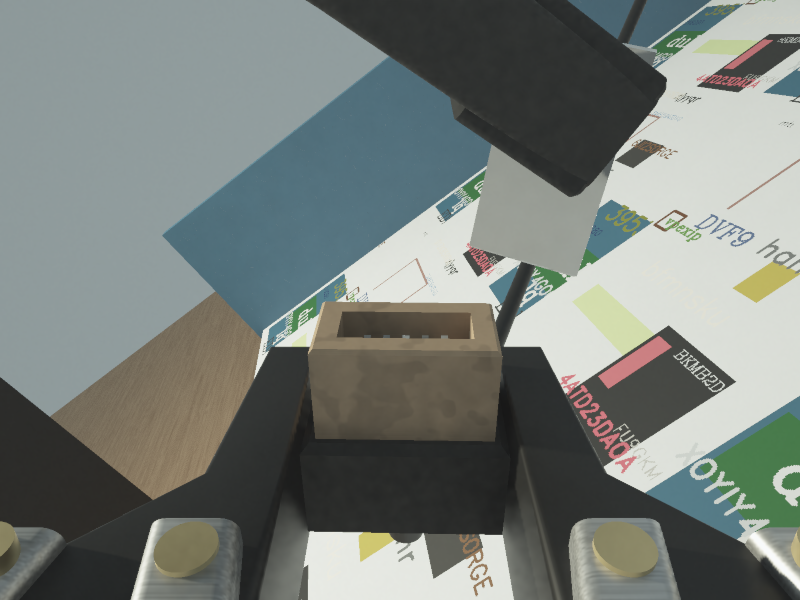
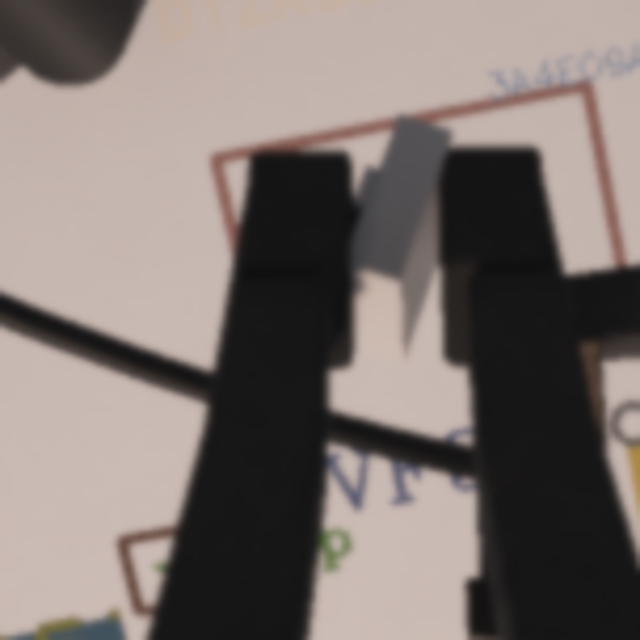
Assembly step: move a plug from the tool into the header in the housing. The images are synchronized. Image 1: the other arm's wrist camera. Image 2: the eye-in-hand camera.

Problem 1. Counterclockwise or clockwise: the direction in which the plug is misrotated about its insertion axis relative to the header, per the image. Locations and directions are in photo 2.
clockwise
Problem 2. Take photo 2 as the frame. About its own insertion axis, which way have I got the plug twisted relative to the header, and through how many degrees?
Clockwise, through 19.7 degrees.
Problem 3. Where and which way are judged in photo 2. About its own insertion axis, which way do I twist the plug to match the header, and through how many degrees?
Counterclockwise, through 19.7 degrees.
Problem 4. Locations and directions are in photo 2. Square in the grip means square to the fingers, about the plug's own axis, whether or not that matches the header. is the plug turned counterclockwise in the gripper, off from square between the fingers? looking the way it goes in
no
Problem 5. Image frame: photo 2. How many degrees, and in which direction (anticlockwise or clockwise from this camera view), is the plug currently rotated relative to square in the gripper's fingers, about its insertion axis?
19.8°, clockwise
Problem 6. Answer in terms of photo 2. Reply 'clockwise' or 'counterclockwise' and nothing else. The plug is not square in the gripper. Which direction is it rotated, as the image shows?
clockwise
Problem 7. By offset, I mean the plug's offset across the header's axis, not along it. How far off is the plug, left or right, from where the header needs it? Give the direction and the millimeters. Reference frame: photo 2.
14.1 mm left
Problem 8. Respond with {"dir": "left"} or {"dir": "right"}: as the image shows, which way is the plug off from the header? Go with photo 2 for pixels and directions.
{"dir": "left"}
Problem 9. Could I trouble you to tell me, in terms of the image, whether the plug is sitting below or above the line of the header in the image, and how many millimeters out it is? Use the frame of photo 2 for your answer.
Above, 13.7 mm
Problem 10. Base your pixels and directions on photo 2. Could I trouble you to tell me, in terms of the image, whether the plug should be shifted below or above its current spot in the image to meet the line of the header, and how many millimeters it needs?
Below, 13.7 mm
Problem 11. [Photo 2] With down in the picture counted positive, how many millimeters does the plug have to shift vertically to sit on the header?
13.7 mm
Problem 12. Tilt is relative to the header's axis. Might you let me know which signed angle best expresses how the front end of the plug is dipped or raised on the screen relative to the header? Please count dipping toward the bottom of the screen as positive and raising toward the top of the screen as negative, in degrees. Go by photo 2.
+8.8°
